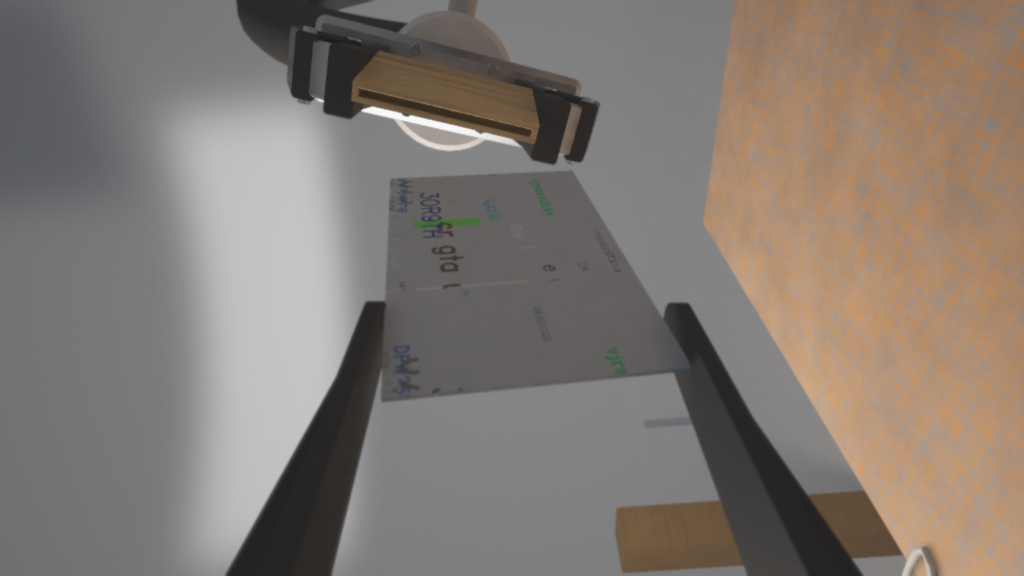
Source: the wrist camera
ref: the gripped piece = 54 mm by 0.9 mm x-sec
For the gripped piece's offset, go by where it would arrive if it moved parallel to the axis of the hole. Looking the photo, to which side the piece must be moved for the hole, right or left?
Left

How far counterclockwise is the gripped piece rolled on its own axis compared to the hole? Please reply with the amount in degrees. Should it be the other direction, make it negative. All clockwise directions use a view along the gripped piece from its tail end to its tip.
13

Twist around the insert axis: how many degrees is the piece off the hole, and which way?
13°, counterclockwise

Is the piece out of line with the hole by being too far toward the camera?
No

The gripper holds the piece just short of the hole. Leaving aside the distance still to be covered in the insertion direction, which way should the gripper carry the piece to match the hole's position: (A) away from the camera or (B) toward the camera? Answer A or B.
B

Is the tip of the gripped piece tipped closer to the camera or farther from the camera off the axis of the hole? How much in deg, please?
0°

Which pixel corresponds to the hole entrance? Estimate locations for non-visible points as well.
[446, 113]

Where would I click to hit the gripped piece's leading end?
[483, 175]

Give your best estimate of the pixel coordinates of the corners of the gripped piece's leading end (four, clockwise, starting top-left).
[395, 178], [567, 170], [567, 173], [395, 180]

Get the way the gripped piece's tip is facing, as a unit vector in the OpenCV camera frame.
[-0.16, -0.58, 0.80]

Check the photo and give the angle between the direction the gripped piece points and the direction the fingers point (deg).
8

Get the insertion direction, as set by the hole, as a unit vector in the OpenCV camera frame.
[-0.02, -0.56, 0.83]

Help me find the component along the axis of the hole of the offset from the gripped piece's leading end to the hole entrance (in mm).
22.5

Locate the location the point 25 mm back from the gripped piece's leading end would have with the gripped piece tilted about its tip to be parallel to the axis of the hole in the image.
[481, 213]

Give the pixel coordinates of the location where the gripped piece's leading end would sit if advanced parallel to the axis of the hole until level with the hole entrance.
[484, 148]
